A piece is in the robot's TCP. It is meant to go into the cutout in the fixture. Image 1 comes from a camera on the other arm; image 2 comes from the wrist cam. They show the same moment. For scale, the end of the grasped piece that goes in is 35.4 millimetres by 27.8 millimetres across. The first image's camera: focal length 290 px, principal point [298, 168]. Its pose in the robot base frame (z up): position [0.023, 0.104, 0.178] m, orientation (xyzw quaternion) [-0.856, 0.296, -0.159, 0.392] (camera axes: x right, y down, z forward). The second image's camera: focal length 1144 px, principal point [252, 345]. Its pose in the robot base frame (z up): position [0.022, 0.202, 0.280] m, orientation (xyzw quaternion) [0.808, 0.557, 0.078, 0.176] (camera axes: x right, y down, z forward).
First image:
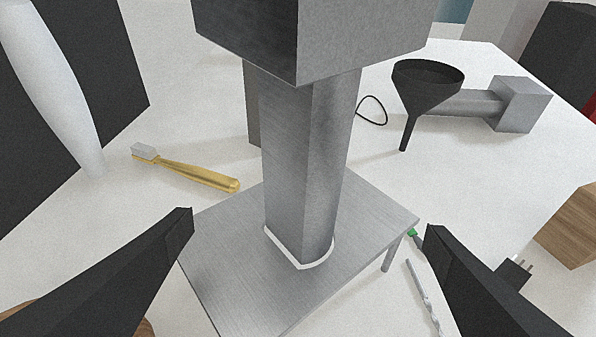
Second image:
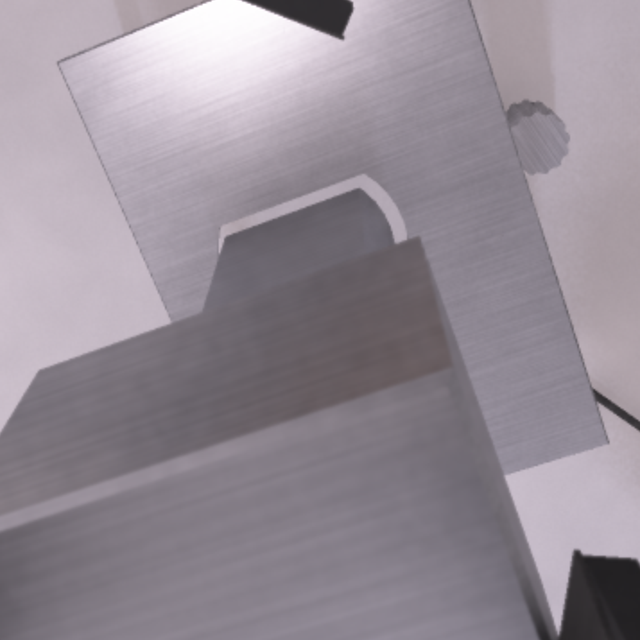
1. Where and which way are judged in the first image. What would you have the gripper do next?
It's lined up and straight, so push it straight in.
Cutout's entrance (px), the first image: [297, 235]
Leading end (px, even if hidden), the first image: [298, 235]
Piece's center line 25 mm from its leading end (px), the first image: [299, 201]
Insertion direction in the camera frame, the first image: [-0.04, 0.77, 0.64]
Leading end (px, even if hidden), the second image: [309, 255]
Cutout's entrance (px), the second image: [312, 254]
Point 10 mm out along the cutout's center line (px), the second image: [311, 269]
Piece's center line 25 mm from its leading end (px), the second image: [306, 295]
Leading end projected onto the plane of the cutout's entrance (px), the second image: [309, 255]
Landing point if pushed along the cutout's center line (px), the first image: [297, 235]
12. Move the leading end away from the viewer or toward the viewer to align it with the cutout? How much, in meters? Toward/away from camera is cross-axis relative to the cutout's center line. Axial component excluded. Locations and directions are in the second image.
Toward, 0.0003 m
